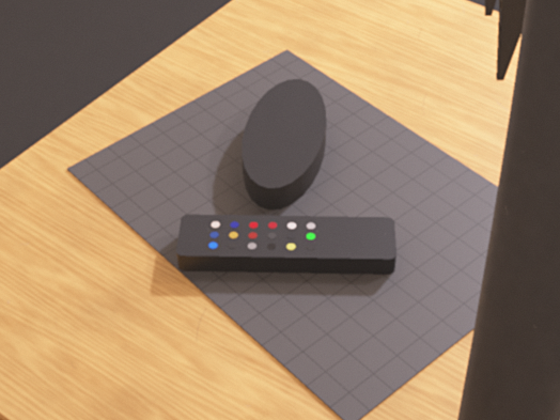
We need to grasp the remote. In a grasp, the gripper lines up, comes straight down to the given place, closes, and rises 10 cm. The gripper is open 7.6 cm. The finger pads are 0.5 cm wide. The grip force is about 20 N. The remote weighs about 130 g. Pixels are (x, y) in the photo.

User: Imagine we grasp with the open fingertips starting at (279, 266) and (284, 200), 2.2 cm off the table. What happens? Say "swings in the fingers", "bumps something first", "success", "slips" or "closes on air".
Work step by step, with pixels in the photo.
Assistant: Way in: clear.
Between the pads: nothing. They close 0.3 cm short of it.
Answer: closes on air
